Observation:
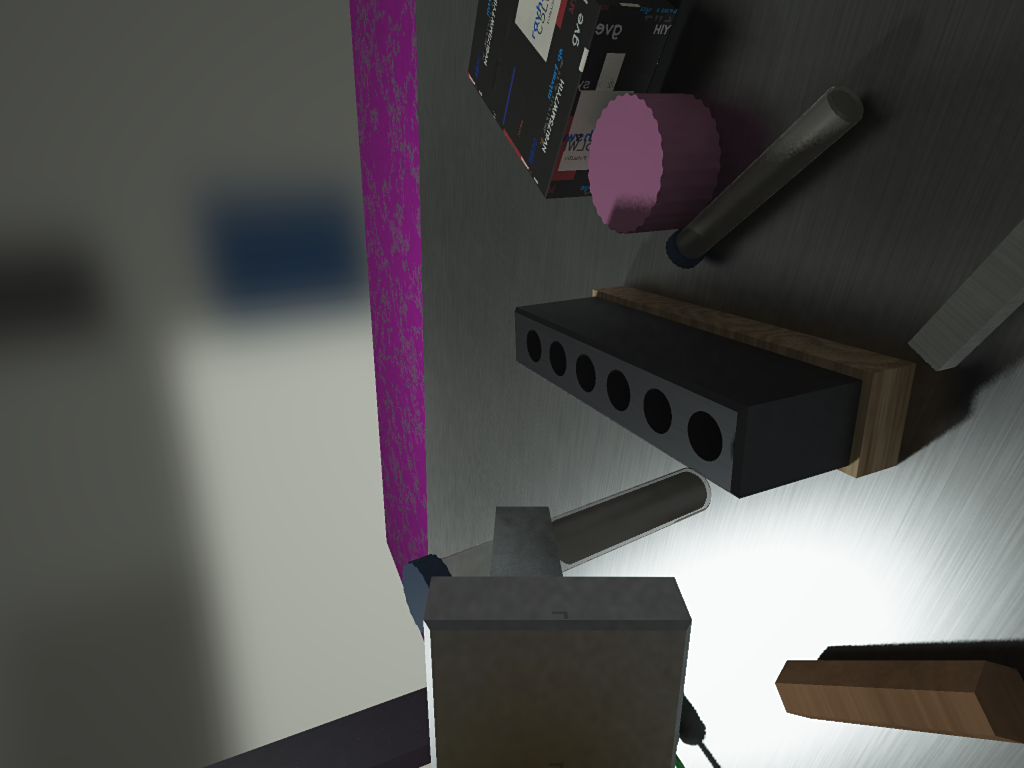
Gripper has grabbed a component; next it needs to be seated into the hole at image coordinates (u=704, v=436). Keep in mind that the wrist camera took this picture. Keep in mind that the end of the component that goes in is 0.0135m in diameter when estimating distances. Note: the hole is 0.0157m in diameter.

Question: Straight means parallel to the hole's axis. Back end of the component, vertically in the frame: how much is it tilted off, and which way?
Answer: 4°, down

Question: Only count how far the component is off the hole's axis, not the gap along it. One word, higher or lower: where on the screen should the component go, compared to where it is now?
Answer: higher

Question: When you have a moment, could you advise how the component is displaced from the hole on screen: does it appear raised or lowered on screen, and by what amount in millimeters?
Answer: Lowered, 14 mm

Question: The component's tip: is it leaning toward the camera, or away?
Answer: away

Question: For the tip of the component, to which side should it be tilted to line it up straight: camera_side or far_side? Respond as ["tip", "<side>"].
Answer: ["tip", "camera_side"]
